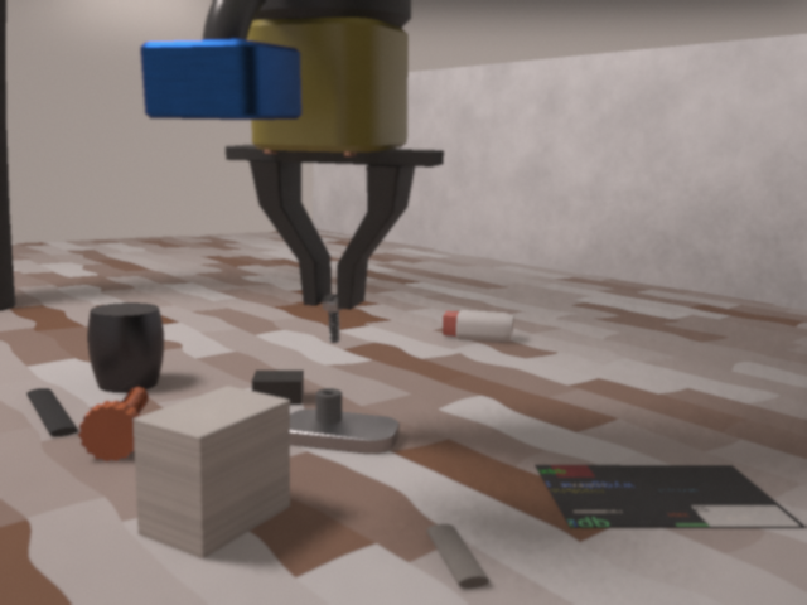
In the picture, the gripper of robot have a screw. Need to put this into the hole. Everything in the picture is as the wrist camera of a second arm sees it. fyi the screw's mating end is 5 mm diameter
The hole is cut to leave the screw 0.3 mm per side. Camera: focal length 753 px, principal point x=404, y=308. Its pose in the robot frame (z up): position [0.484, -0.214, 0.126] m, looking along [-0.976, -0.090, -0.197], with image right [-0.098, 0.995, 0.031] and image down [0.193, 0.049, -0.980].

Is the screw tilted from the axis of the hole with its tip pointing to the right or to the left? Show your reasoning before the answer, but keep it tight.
Tip at x=334, y=341
20 mm back along its center line: x=333, y=301
If it were straight, that would be at x=335, y=296
The difference has a component of 1.9 px to the left
At about 2.3 px/mm, that's 1.9 / 2.3 = 0.8 mm
Its rear end leans asin(0.8 / 20) = 2° that way, so its tip points to the right
Answer: right

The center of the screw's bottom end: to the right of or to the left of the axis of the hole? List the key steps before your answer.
Tip at x=334, y=341, hole at x=329, y=391
Gap along the axis ≈ 24.5 mm
Pushed straight in, it lands at x=333, y=393
Its miss has a component of 4.8 px to the right
Scale that way ≈ 2.22 px/mm
Offset = 4.8 / 2.22 = 2.2 mm
Answer: right

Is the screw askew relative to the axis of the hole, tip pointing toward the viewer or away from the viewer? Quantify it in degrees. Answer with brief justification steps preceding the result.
If it were straight, the screw would be seen about 76° from end-on
It's seen about 59° from end-on
Its rear end leans 76 - 59 = 17° toward the viewer, so its tip points away from the viewer
Answer: away, 17 degrees

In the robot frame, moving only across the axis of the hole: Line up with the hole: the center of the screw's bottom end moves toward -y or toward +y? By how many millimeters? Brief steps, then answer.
Move to the right ≈ -2.2 mm, along [-0.19, 0.98, 0.00]
Move away from the viewer ≈ 2.6 mm, along [-0.98, -0.19, 0.00]
y: -2.2 × 0.98 + 2.6 × -0.19 = -2.7 mm
Answer: -y, 2.7 mm

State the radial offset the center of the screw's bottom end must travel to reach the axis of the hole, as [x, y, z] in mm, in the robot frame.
[-2.1, -2.6, 0.0]

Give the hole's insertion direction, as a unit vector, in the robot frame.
[0.00, 0.00, -1.00]

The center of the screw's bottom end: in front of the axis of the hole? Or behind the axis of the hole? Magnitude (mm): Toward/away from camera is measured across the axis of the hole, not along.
in front, 2.6 mm

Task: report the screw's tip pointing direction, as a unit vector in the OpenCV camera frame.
[-0.02, 0.88, 0.47]

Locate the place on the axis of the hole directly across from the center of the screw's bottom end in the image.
x=329, y=339
